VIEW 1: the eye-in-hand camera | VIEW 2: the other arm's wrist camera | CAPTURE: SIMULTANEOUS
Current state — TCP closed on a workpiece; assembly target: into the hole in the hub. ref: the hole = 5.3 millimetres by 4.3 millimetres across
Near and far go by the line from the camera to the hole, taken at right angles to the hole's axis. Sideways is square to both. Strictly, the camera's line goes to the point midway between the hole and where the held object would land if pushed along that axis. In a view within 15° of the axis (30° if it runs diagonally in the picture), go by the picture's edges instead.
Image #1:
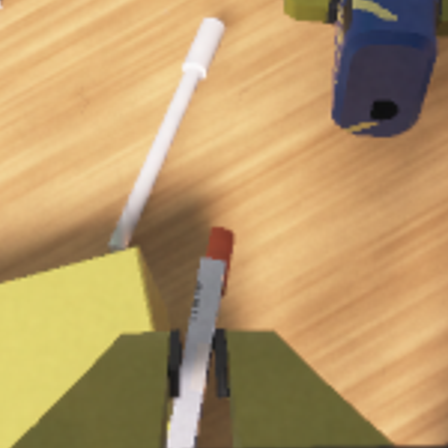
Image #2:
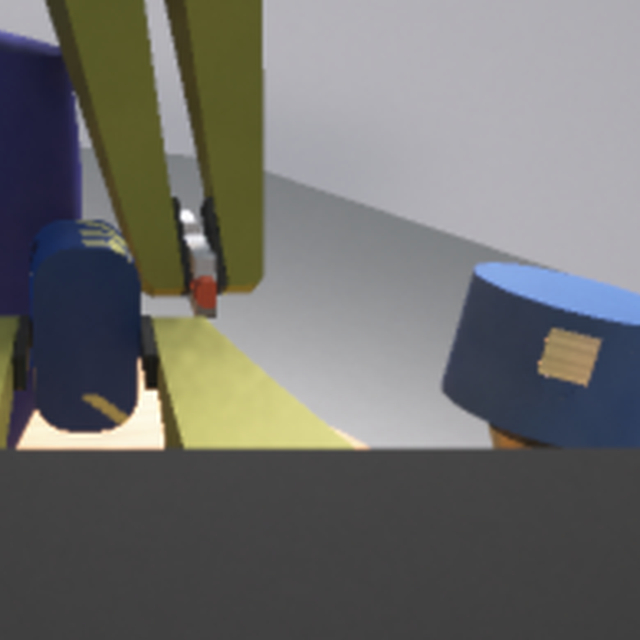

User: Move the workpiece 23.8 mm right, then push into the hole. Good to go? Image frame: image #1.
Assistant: No. Swing the workpiece's rear end 5 deg right and 5 deg toward the camera, pivoting on its tip. Then make that move, and slide it straight in.
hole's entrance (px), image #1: [381, 110]
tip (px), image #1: [220, 233]
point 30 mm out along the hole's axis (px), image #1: [377, 278]
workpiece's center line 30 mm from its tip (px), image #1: [186, 421]
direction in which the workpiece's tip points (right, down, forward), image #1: [0.17, -0.94, 0.29]
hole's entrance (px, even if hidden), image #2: [74, 329]
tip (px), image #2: [208, 295]
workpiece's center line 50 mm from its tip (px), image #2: [190, 252]
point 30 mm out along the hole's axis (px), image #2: [64, 279]
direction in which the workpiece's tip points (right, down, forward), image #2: [-0.02, 0.22, -0.98]
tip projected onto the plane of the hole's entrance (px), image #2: [233, 335]
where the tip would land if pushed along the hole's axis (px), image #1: [231, 105]

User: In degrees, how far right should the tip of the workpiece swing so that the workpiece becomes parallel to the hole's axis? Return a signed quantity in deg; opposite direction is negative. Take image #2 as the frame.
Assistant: 3

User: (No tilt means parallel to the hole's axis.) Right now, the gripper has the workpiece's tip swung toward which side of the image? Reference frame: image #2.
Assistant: Left
